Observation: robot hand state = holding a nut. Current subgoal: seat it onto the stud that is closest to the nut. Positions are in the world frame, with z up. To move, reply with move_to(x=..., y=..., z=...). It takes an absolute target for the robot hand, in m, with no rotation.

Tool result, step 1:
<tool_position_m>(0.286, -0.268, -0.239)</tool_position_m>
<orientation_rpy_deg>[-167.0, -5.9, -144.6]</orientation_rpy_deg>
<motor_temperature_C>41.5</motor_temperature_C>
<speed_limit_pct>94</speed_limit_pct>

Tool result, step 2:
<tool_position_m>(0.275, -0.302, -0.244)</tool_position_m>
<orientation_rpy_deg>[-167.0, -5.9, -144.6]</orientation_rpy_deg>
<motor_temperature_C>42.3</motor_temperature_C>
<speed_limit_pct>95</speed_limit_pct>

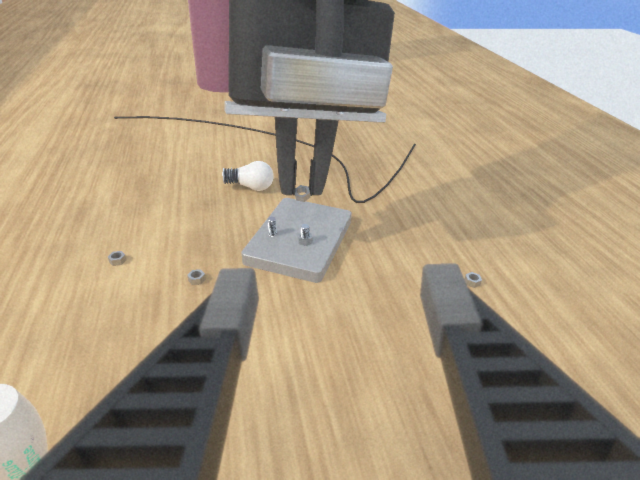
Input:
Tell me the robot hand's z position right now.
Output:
-0.244 m

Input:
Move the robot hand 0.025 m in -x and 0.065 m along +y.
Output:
move_to(x=0.250, y=-0.237, z=-0.244)

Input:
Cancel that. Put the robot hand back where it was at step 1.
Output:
move_to(x=0.286, y=-0.268, z=-0.239)
